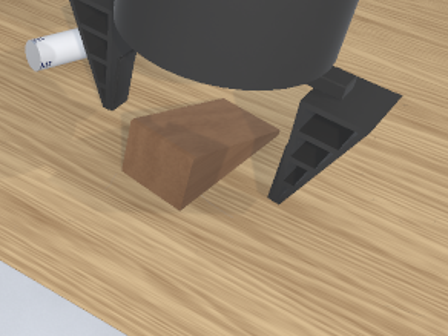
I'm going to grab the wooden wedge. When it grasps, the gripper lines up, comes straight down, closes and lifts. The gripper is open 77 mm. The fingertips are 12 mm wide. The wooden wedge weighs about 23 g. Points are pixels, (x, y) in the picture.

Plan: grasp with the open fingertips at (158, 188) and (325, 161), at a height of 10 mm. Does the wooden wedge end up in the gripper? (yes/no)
no
